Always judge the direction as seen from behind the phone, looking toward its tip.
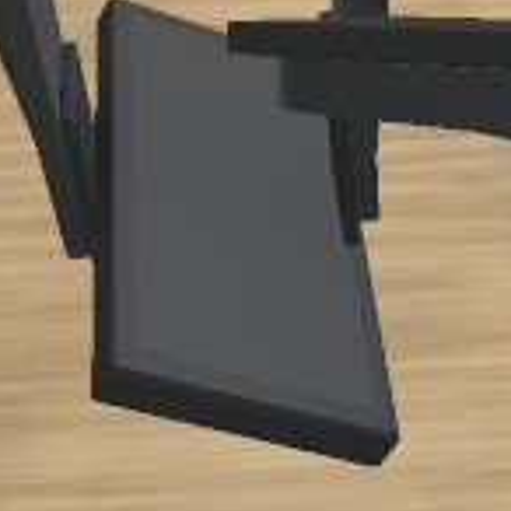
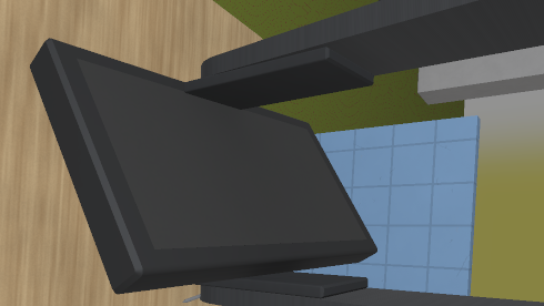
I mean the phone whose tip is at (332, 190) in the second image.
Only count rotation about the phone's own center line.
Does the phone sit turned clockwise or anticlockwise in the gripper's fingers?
anticlockwise
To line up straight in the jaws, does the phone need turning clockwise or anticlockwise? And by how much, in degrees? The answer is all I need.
clockwise, 31 deg
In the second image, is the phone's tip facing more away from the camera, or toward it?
away
